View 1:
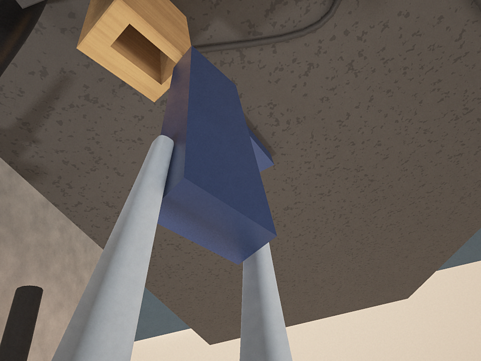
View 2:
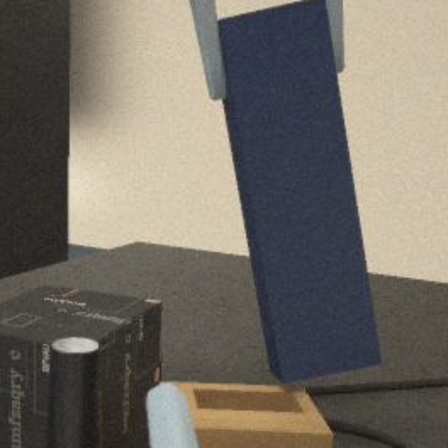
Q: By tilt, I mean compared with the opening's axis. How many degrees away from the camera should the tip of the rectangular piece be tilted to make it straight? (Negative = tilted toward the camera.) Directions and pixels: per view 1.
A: -13°
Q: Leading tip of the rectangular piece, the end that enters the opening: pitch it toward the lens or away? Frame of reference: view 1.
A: Toward the lens
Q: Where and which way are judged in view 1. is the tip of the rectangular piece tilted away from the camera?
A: yes
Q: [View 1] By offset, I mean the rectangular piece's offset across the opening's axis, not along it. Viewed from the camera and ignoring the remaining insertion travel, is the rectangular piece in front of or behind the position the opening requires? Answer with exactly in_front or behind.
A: behind
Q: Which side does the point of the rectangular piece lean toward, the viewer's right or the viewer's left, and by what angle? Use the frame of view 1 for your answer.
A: The viewer's right, 5°
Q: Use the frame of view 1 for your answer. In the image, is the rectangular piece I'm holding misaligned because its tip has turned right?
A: Yes
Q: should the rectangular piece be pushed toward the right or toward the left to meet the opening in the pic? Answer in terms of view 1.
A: toward the left
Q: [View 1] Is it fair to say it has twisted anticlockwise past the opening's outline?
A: Yes
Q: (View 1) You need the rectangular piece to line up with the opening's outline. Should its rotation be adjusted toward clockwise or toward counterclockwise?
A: It should be adjusted toward clockwise.
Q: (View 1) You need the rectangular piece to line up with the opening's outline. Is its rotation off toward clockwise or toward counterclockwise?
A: It's off toward counterclockwise.
